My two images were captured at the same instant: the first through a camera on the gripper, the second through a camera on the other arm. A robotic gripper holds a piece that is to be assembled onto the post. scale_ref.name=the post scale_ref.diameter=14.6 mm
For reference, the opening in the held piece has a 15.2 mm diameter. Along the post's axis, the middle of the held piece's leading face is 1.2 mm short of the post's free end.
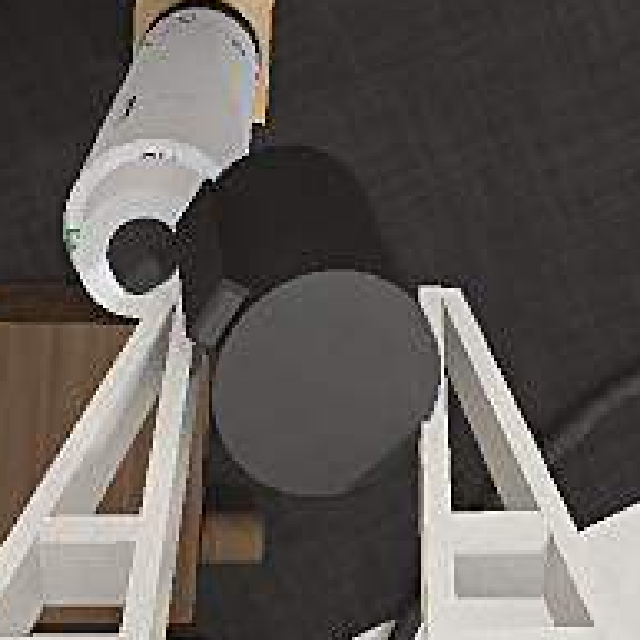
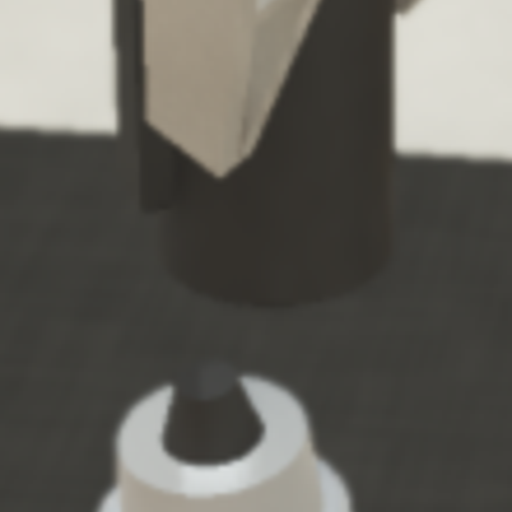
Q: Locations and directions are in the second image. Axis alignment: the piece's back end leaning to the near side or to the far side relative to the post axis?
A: Far side
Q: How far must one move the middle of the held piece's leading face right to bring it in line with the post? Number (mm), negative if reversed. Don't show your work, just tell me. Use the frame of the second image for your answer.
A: -6
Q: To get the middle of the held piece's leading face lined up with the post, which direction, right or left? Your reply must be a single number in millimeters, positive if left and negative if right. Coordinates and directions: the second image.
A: 6
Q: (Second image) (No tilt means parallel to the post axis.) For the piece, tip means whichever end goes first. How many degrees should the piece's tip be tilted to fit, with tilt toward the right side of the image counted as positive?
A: 5°
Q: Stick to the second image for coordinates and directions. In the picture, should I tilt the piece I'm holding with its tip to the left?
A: No
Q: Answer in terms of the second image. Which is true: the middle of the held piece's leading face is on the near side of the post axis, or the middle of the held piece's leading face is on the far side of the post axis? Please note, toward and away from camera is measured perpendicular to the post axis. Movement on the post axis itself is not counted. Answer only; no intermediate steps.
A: Far side
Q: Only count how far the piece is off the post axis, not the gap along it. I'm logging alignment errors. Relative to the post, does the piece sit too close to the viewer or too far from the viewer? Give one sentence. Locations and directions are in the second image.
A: It sits too far from the viewer.
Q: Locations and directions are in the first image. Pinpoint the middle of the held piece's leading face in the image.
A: (283, 231)
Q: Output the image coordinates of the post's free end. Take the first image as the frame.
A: (138, 272)
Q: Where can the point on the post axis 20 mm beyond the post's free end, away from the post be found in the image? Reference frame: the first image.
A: (110, 370)
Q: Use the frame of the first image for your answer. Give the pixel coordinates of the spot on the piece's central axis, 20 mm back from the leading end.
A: (310, 320)
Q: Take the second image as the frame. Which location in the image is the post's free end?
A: (206, 379)
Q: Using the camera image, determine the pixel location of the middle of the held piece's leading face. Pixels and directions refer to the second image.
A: (275, 247)
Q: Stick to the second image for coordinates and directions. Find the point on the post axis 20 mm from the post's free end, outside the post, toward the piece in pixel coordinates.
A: (176, 143)
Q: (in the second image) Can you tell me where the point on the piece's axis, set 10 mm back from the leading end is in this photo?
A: (274, 127)
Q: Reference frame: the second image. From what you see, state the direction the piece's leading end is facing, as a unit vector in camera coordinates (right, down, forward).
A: [-0.06, 0.87, 0.49]
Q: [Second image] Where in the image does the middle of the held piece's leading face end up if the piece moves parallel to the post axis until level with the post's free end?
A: (276, 260)
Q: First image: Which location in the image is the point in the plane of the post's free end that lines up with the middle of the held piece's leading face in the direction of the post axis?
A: (283, 227)
